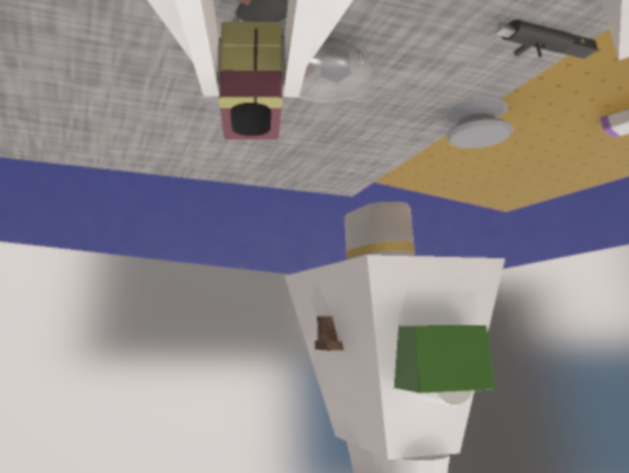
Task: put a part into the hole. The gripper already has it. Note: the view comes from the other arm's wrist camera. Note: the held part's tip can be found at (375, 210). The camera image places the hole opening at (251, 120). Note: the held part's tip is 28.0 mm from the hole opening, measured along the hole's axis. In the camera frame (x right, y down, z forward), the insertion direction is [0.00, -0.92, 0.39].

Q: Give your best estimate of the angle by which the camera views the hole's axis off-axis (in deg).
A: 65 deg
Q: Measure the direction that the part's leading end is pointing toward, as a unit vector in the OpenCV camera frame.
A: [-0.01, -0.95, 0.31]
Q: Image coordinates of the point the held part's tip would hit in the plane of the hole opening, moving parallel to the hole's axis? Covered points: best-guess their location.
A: (367, 112)
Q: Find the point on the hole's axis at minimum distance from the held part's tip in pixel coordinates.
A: (250, 216)
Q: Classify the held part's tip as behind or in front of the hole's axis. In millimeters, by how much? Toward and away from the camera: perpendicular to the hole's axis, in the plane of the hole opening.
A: in front, 3 mm
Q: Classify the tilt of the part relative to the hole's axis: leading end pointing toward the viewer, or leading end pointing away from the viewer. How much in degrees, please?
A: toward, 4 deg
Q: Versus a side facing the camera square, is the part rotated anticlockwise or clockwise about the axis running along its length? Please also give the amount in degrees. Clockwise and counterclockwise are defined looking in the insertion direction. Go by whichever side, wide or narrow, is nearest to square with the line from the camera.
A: clockwise, 28 deg
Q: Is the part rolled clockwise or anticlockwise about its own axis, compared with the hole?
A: clockwise
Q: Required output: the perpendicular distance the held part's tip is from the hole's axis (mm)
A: 33 mm
